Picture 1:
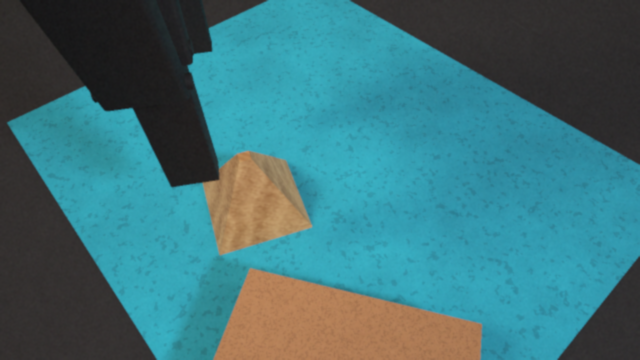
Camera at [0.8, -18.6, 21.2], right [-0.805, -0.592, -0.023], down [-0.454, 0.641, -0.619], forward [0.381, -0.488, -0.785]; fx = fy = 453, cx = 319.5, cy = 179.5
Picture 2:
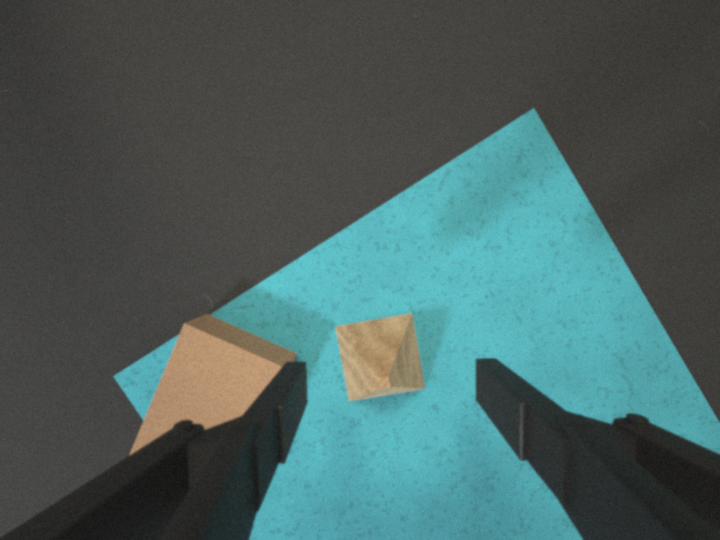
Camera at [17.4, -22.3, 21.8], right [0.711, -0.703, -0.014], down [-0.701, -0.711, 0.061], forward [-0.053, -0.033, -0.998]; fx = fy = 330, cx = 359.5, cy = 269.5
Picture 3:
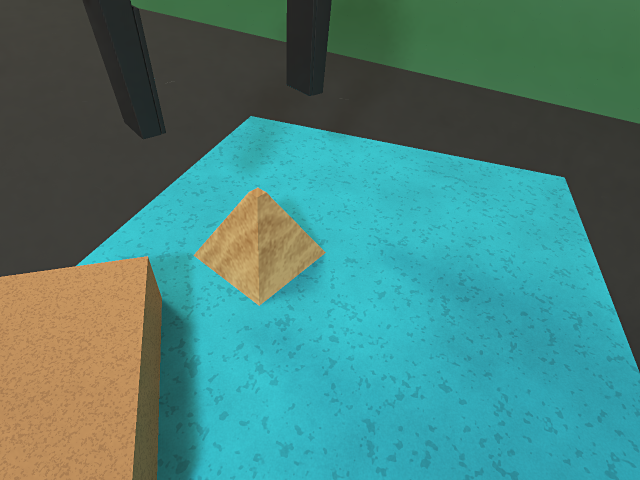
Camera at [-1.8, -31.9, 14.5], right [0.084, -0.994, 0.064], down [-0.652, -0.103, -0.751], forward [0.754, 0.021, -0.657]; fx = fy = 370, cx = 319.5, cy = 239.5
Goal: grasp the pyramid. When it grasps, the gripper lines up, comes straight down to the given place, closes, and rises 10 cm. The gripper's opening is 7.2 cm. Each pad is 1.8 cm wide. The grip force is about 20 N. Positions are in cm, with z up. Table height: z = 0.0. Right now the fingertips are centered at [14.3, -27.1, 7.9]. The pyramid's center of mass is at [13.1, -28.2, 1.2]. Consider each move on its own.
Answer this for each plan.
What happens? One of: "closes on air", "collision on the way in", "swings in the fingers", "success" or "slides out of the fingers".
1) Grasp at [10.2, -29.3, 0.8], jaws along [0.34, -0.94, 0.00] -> slides out of the fingers
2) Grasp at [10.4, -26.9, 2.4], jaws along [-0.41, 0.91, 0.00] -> collision on the way in
